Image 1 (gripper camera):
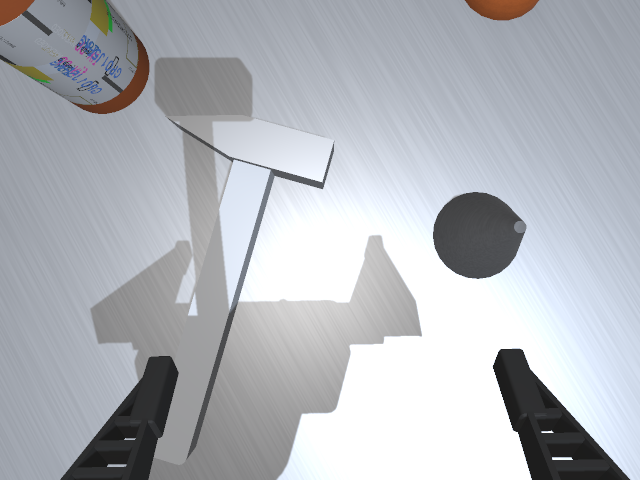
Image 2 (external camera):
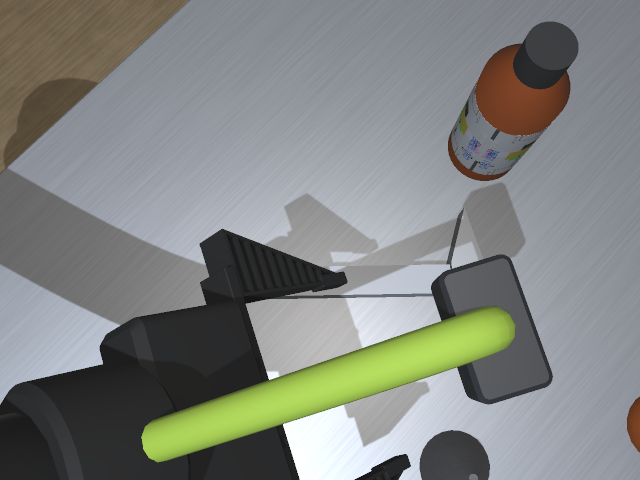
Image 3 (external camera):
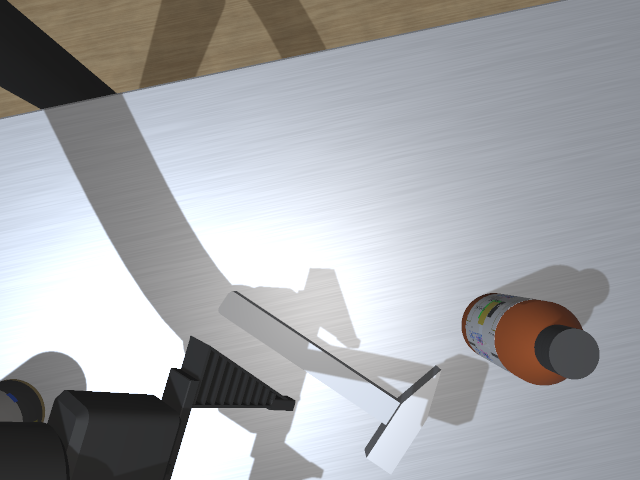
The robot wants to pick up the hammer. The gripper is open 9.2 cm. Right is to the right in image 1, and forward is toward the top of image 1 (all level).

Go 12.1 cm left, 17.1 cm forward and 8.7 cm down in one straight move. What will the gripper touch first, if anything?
The bottle
